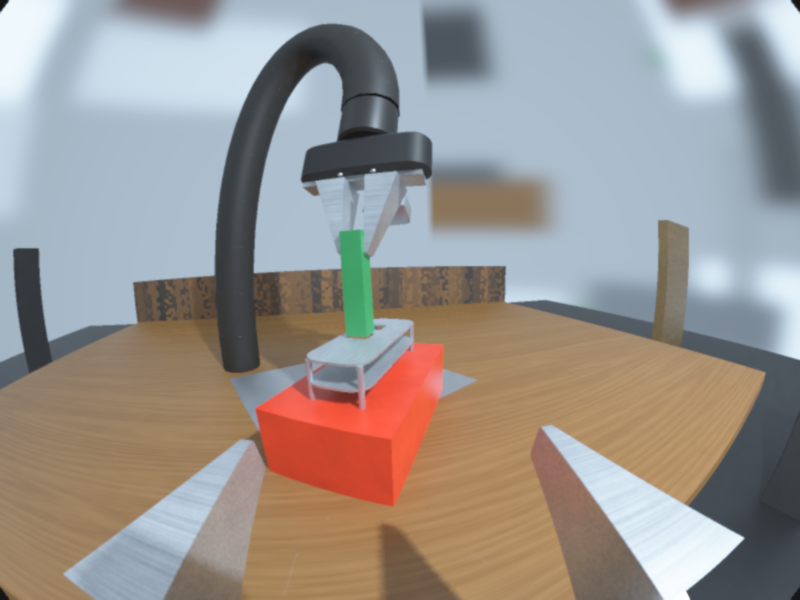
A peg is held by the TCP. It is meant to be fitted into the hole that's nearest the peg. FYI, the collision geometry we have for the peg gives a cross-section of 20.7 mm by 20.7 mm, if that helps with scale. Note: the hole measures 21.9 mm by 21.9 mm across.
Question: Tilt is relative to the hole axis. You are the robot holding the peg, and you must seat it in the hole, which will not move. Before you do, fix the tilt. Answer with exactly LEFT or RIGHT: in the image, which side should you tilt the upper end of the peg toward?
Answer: RIGHT
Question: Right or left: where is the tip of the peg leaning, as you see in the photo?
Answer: right
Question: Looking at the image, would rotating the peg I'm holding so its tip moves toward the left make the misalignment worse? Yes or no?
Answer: No
